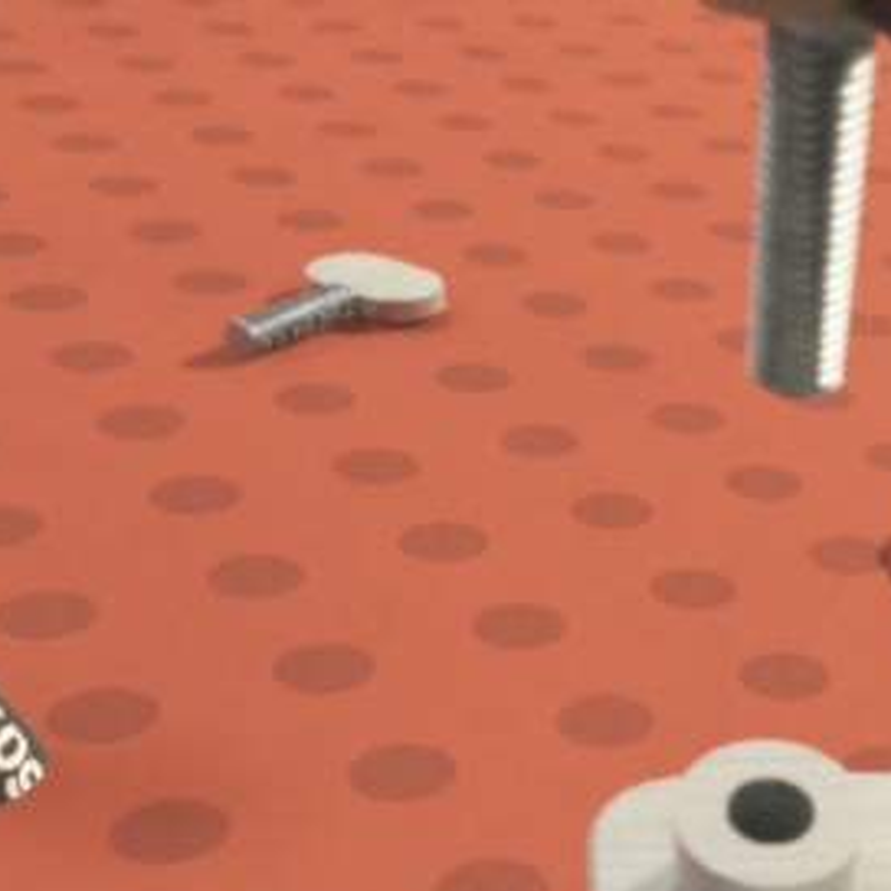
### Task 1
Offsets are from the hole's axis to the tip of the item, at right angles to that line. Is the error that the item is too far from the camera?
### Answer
Yes
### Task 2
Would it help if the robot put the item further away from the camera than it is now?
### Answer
No
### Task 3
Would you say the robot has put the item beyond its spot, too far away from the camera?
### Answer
Yes
